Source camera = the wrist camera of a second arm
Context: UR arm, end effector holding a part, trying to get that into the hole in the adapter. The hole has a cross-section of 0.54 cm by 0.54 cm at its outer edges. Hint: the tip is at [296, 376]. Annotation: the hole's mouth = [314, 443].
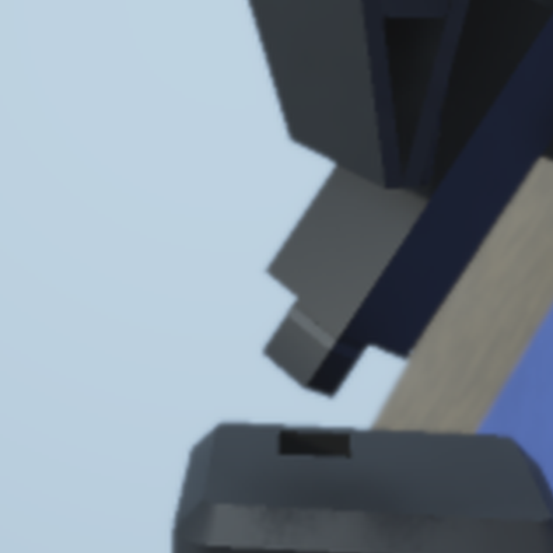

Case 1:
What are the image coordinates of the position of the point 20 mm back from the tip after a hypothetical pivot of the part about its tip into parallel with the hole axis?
[306, 111]

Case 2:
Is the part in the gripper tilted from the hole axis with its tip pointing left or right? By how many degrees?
32° left

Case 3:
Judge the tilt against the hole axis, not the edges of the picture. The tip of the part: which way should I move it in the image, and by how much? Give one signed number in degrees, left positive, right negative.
-32°

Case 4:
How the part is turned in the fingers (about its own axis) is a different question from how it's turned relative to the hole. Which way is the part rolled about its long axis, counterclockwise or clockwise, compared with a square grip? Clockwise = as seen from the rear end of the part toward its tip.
Counterclockwise

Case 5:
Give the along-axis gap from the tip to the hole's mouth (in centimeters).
0.51

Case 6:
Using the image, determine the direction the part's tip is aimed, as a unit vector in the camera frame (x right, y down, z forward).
[-0.56, 0.83, -0.03]

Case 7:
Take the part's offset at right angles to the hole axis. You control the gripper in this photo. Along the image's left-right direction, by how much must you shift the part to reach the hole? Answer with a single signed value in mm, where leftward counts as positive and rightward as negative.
-1.5 mm

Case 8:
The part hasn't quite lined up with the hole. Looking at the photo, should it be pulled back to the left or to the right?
It should be pulled back to the right.

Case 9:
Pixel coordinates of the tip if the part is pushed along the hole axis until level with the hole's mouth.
[294, 442]

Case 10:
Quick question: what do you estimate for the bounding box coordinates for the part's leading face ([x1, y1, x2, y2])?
[260, 352, 333, 399]

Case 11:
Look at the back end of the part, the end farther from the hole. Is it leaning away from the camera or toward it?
Away

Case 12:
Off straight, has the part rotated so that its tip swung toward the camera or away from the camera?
Toward the camera
